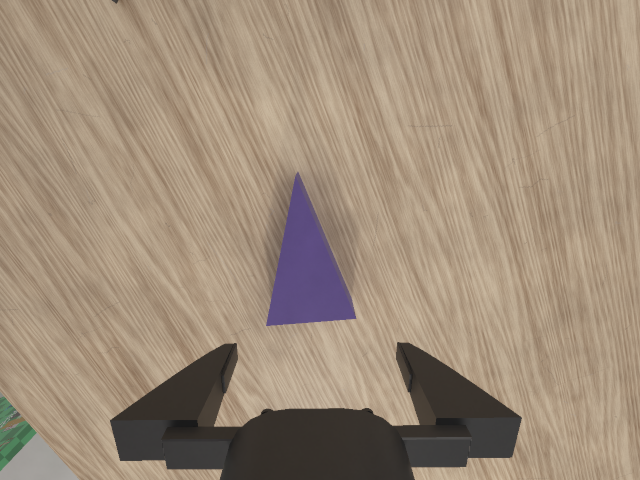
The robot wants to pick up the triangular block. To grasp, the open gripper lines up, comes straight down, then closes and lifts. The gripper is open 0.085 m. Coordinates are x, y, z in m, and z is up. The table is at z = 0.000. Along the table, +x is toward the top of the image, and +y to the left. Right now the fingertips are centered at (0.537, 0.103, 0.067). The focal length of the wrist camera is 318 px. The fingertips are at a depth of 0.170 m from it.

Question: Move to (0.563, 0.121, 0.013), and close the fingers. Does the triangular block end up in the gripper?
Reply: Yes.

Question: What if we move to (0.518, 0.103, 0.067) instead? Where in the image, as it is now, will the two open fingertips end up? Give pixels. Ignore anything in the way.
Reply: (240, 379) and (393, 378)

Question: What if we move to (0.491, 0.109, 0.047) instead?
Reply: (242, 391) and (375, 390)

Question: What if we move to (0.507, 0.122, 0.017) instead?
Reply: (231, 341) and (350, 341)
